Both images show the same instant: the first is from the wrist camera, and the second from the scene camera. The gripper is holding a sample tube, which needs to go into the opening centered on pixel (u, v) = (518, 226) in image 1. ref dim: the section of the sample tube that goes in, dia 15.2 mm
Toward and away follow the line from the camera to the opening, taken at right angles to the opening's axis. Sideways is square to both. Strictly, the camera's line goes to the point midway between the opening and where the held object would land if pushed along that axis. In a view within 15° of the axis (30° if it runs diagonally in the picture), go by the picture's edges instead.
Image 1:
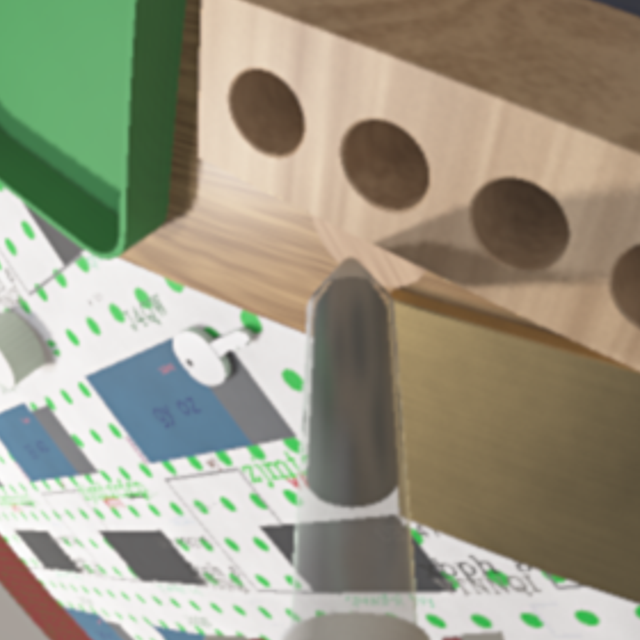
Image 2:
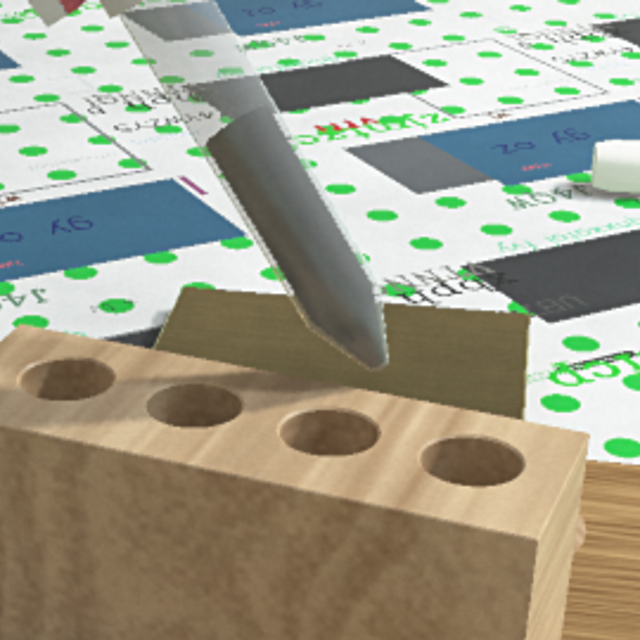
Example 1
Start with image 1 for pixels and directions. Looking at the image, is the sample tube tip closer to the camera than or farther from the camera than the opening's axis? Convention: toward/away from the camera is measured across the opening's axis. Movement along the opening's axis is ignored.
Farther
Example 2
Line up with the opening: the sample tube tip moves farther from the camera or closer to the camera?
Closer
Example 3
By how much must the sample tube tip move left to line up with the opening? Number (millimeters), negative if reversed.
-16.9
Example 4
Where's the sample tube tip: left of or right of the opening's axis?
Left
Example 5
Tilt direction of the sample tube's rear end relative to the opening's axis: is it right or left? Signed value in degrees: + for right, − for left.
27
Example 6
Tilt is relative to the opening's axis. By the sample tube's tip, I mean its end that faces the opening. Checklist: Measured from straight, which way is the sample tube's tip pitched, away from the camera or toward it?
The tip is pitched 19° away from the camera.
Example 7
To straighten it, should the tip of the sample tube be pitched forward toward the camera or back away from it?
The tip should be pitched forward toward the camera.
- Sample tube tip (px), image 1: (350, 265)
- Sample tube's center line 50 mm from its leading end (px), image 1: (352, 472)
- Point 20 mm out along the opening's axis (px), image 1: (466, 292)
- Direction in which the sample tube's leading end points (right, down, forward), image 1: [0.00, -0.46, 0.89]
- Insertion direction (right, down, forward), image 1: [0.54, -0.40, 0.74]
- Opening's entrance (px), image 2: (194, 403)
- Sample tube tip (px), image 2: (379, 366)
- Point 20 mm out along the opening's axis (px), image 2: (194, 302)
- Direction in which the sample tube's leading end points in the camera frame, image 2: [0.52, 0.78, 0.35]
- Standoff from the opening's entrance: 2.9 mm
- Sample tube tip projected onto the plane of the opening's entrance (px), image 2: (379, 380)
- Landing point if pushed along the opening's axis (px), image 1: (358, 257)
